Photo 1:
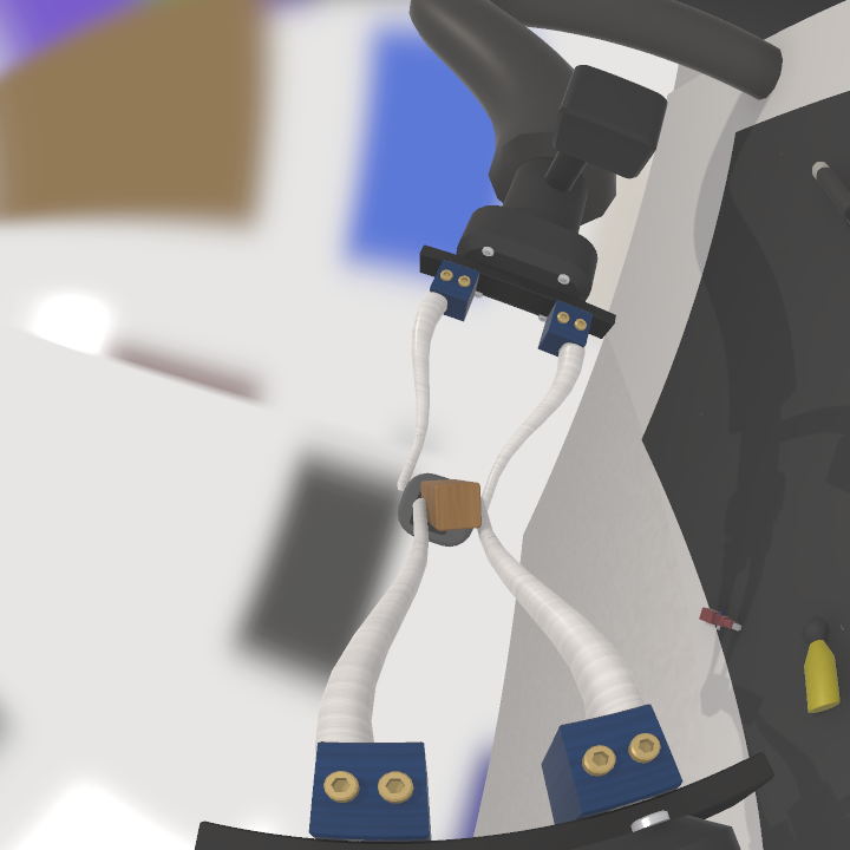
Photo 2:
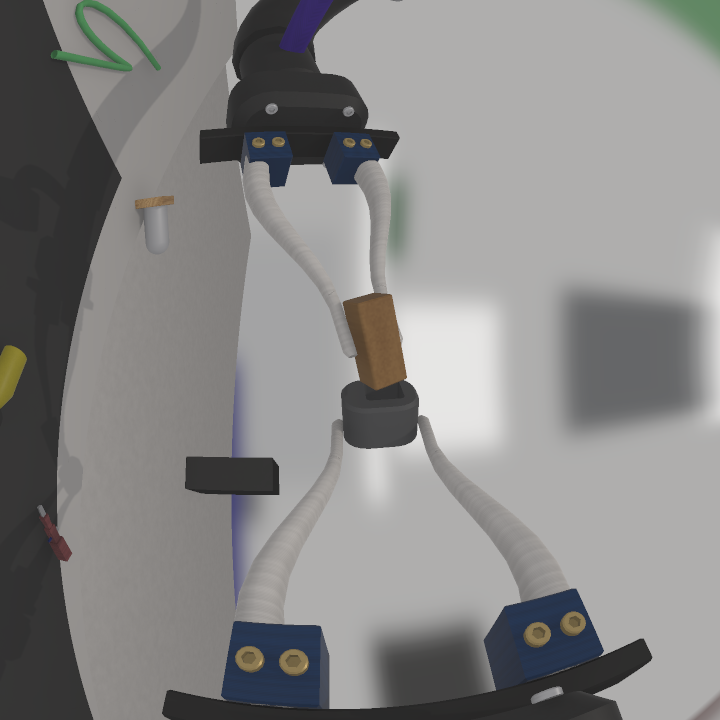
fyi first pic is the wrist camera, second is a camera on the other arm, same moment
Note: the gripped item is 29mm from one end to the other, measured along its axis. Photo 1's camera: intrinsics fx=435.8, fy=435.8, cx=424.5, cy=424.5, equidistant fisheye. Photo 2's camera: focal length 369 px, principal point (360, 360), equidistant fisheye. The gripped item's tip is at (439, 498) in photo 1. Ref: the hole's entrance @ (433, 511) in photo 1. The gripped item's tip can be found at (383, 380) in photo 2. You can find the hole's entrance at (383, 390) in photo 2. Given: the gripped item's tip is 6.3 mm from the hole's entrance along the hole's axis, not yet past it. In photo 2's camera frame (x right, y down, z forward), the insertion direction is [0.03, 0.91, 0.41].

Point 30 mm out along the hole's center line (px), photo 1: (436, 506)
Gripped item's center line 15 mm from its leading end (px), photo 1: (448, 502)
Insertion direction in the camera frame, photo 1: [-0.02, 0.25, 0.97]
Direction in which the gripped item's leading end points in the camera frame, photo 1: [-0.14, 0.09, 0.99]
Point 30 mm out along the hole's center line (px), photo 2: (383, 309)
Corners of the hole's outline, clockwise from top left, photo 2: (363, 382), (398, 380), (405, 398), (366, 400)
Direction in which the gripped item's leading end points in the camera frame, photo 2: [0.20, 0.93, 0.31]
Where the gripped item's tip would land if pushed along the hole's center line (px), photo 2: (383, 396)
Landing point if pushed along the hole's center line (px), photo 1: (439, 500)
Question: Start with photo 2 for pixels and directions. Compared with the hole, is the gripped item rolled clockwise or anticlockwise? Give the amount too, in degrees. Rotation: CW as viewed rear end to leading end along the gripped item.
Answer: 22° anticlockwise
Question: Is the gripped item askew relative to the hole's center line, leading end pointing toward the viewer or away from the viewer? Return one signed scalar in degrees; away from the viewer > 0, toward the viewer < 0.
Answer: -5
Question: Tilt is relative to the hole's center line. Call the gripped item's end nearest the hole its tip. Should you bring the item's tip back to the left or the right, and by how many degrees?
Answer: The left, 11°
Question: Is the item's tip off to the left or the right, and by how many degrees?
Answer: The right, 11°
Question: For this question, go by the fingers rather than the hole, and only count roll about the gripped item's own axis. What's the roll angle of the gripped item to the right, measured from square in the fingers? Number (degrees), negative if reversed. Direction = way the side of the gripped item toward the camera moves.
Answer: -1
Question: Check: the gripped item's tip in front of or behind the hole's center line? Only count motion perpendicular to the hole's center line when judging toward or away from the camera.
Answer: In front
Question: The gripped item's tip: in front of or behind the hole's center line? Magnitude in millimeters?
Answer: 5 mm in front
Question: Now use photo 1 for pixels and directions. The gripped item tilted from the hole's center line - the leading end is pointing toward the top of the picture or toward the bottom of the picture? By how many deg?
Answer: 9° up
